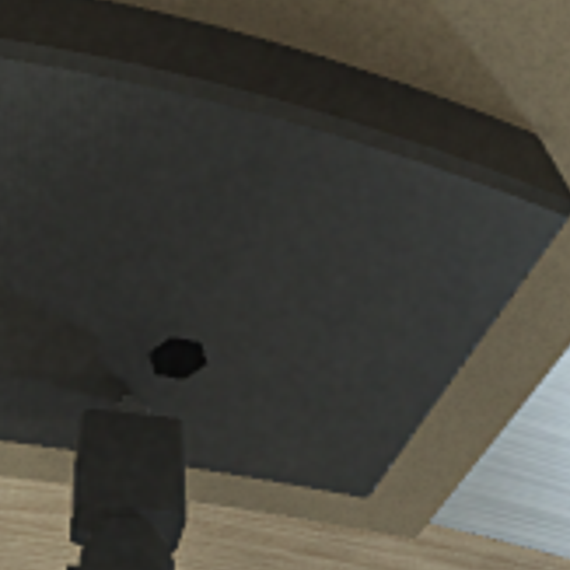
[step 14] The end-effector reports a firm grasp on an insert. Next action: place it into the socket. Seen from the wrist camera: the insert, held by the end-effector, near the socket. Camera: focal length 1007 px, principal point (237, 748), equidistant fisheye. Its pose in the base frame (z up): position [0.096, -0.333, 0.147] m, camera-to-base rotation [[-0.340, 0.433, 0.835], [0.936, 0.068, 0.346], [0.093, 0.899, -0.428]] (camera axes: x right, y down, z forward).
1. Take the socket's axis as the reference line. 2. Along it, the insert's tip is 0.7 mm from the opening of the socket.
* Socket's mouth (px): (178, 358)
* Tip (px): (129, 401)
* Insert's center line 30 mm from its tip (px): (127, 544)
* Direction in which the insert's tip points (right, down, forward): [-0.05, -0.89, 0.45]
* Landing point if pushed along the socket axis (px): (129, 398)
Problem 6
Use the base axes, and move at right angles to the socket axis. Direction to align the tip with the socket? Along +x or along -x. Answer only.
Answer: -x
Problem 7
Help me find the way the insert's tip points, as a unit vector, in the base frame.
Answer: [0.00, 0.04, -1.00]
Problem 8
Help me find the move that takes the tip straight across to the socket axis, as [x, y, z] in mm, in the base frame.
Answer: [-10.4, 5.0, 0.0]
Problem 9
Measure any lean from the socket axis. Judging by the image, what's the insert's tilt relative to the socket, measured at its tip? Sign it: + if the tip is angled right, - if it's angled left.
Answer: 2.3°
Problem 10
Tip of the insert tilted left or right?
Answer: Right
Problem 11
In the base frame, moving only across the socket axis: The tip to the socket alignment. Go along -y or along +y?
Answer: +y
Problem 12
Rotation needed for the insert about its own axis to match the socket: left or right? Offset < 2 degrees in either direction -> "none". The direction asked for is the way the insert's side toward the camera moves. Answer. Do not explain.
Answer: Right
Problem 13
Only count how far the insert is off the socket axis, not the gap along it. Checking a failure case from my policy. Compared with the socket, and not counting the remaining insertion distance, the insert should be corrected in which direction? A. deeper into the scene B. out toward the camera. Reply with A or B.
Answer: B
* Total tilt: 2.6 degrees
